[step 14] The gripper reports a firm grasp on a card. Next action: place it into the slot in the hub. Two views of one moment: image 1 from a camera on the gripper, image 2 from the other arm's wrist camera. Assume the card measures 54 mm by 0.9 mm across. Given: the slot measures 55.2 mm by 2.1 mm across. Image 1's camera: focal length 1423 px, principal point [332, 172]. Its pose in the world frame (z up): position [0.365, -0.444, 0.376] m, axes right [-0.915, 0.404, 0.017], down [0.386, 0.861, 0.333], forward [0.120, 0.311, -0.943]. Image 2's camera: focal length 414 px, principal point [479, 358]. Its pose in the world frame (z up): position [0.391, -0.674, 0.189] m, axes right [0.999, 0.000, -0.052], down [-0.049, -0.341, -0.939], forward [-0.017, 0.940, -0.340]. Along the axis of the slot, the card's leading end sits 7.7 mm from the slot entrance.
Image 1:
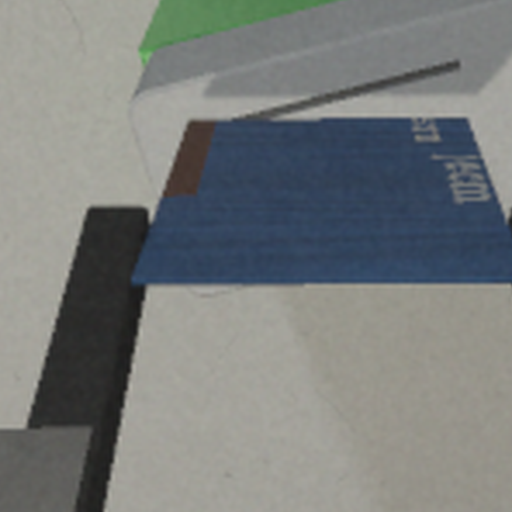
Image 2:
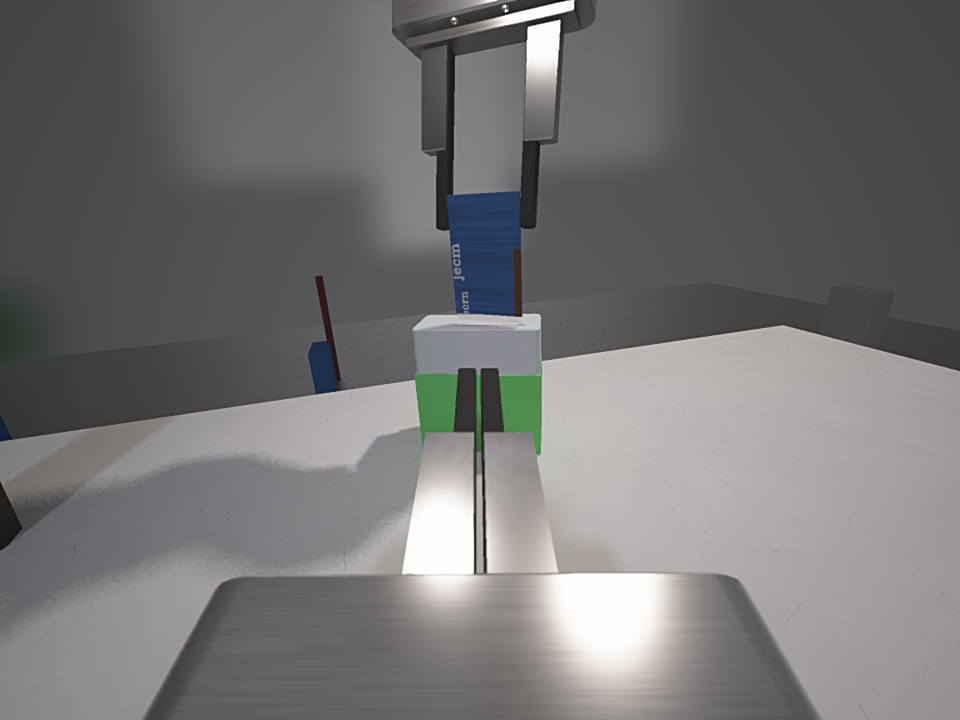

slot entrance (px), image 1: [325, 99]
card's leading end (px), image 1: [328, 120]
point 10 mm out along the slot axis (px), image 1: [325, 114]
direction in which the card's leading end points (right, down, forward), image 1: [-0.01, -0.29, 0.96]
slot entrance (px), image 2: [488, 325]
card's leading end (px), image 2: [488, 314]
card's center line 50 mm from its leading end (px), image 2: [484, 247]
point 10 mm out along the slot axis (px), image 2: [487, 312]
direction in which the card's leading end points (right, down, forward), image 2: [0.06, 0.92, 0.38]
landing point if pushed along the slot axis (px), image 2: [488, 324]
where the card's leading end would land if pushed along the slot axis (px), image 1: [327, 108]

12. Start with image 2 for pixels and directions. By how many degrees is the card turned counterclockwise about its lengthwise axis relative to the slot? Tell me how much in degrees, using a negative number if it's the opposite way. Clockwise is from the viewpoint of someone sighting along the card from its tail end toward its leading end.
-15

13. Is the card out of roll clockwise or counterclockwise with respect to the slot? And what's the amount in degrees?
clockwise, 15°

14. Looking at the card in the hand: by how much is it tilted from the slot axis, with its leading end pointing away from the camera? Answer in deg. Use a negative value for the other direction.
3

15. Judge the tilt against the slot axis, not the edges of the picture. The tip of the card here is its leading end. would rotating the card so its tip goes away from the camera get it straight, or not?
no

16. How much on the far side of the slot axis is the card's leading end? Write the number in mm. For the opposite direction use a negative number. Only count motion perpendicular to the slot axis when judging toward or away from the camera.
2

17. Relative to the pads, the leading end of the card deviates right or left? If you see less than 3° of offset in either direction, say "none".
none

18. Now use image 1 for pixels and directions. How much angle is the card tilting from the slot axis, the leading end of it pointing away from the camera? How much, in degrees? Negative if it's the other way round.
3
